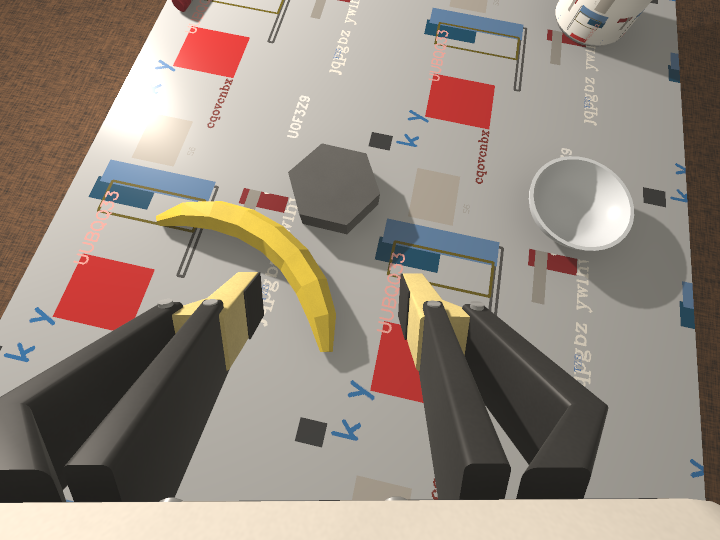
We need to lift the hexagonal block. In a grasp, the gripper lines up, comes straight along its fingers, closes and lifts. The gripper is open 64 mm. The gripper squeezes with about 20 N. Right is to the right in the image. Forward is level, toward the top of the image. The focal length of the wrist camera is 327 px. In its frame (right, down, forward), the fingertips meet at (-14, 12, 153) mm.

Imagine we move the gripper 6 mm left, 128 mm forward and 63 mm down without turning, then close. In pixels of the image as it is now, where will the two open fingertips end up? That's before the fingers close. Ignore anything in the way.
(290, 144) and (374, 145)

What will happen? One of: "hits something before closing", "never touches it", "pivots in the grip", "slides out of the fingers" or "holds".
never touches it
